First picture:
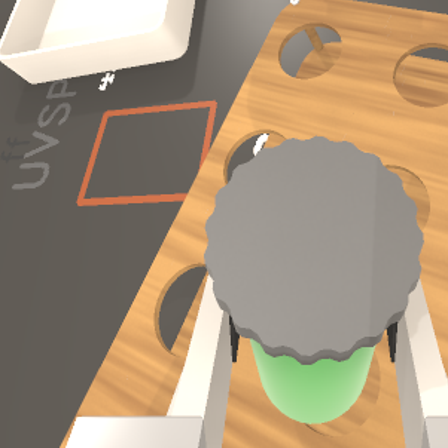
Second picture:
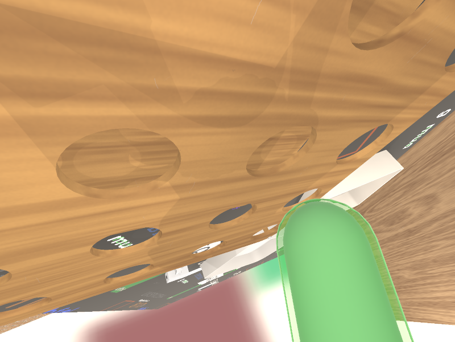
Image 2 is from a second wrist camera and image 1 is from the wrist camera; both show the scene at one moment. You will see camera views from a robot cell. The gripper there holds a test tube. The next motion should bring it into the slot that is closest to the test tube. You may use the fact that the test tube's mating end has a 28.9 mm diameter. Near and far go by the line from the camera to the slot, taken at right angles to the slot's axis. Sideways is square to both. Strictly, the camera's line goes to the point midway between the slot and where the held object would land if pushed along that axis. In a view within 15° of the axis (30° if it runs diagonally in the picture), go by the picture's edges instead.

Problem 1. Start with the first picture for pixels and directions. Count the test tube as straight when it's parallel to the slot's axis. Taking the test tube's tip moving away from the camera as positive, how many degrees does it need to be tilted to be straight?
-14°
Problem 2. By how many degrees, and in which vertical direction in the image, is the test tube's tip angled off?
12° down
